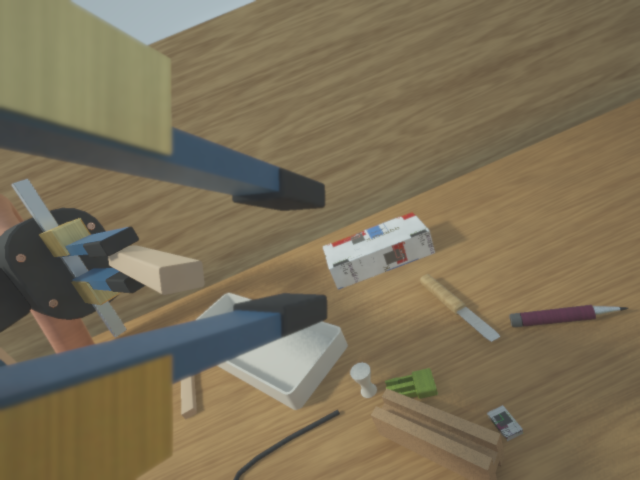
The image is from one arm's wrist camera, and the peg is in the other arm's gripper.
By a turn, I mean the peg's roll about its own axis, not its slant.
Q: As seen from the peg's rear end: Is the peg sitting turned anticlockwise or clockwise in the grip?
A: anticlockwise
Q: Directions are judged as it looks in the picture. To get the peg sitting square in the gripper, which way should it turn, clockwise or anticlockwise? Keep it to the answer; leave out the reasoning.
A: anticlockwise
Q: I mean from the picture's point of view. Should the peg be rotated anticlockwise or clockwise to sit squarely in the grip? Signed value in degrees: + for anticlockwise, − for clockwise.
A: 21.3
